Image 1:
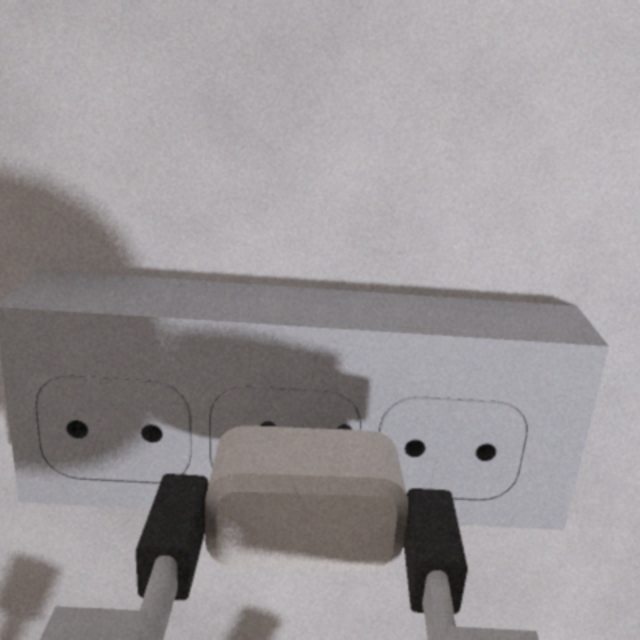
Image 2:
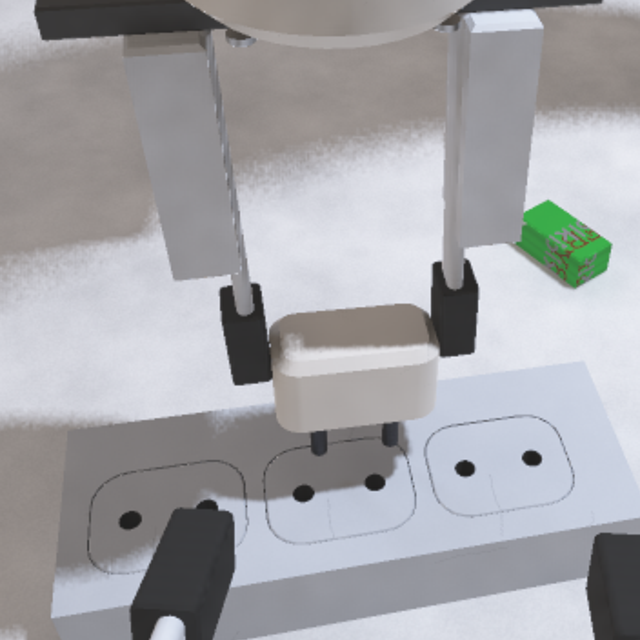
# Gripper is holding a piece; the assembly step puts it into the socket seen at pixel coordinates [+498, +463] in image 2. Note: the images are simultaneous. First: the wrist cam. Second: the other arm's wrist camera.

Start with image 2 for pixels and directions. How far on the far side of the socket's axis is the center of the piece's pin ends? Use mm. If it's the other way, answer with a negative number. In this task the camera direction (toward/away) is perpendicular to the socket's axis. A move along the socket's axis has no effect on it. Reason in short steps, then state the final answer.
Image 2: tip at (355, 446), socket at (498, 463)
Image 1: tip at (306, 429), socket at (450, 450)
Let g be the gap along the axis, d the offset away from image 2's camera, and s the offset to the right in image 2
s ≈ -39.2 mm
In image 2 it looks -0.3 mm out along the axis: 0.61 g + 0.79 d + 0.09 s = -0.3
In image 1 it looks -13.2 mm out along the axis: 0.57 g - 0.69 d + 0.44 s = -13.2
Solving: g = 6.2 mm, d = -0.7 mm
Answer: -0.7

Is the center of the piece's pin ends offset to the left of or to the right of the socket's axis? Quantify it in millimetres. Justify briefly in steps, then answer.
Tip at (355, 446), socket at (498, 463)
Gap along the axis ≈ 6.4 mm
Pushed straight in, it lands at (355, 461)
Its miss has a component of 143.2 px left
Scale that way ≈ 3.65 px/mm
Offset = 143.2 / 3.65 = 39.2 mm
Answer: Left, 39.2 mm

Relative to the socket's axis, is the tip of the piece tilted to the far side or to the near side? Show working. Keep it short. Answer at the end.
Tip at (355, 446)
30 mm back along its center line: (354, 365)
If it were straight, that would be at (351, 370)
The difference has a component of 5.8 px to the far side
At about 2.97 px/mm, that's 5.8 / 2.97 = 2.0 mm
Its rear end leans asin(2.0 / 30) = 4° that way, so its tip points to the near side
Answer: Near side

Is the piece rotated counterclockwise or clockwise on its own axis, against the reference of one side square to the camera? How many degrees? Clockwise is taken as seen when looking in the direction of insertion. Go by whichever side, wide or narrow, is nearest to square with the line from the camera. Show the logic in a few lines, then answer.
Across its tip, its midline runs from (311, 452) to (397, 441)
Square to the camera, that would run from (311, 447) to (398, 445)
So it's rolled about 8° counterclockwise
Answer: Counterclockwise, 8°

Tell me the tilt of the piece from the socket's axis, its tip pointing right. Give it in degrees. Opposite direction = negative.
-1

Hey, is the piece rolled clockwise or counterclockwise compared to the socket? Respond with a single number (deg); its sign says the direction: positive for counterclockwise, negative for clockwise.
0
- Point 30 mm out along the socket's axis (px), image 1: (469, 525)
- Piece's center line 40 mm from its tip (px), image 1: (306, 527)
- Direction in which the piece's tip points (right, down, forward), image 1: [-0.06, -0.35, 0.93]
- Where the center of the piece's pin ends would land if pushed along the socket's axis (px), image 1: (307, 415)
